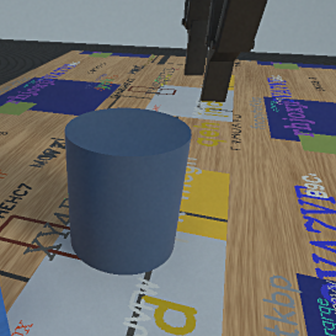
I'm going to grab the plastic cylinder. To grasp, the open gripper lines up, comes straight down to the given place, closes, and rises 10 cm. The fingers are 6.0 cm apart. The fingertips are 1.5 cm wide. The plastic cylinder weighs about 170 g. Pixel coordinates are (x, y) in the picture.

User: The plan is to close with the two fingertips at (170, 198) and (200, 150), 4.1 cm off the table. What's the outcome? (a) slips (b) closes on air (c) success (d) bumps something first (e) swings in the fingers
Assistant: d
